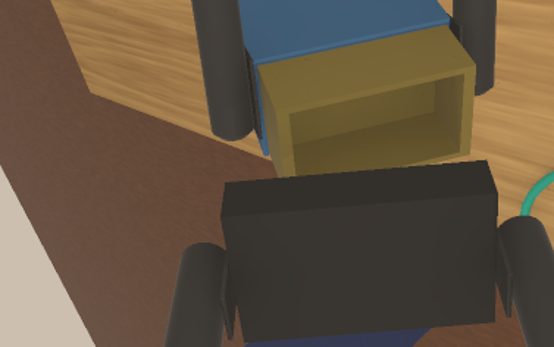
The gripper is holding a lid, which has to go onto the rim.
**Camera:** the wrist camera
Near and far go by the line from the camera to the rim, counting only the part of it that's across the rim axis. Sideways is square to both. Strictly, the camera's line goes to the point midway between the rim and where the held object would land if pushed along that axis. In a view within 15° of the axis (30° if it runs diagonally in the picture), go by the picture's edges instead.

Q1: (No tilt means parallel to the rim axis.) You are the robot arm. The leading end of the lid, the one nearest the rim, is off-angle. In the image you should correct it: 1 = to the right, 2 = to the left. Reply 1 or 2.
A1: 2

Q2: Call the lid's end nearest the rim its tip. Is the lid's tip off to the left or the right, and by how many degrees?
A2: The right, 11°

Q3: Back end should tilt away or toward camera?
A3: away

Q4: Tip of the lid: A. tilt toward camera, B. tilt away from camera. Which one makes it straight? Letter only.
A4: A

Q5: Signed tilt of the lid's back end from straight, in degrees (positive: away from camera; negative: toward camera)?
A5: -14°

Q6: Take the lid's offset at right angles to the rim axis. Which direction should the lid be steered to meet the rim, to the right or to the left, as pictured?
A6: It should be steered to the right.

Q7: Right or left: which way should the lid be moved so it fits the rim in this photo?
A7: right

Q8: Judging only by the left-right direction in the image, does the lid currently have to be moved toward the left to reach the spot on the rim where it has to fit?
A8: No
